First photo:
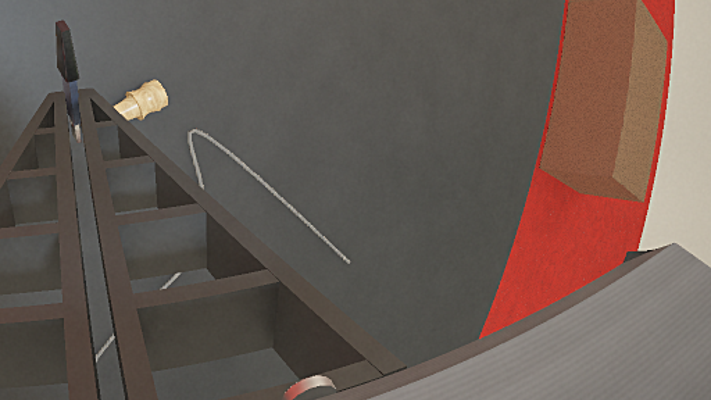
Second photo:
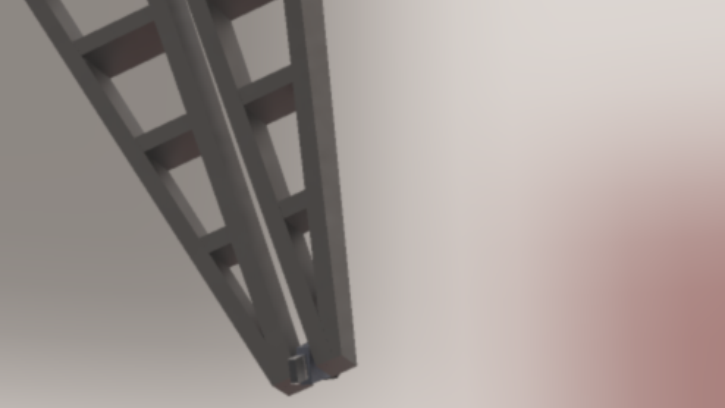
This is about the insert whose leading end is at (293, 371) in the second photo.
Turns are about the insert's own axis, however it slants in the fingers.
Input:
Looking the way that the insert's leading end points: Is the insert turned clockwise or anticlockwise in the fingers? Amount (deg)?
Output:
17.2° anticlockwise
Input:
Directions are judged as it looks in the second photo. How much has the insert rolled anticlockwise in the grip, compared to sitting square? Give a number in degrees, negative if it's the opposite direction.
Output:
-17.2
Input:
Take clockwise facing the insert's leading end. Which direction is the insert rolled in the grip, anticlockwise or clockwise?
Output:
Clockwise
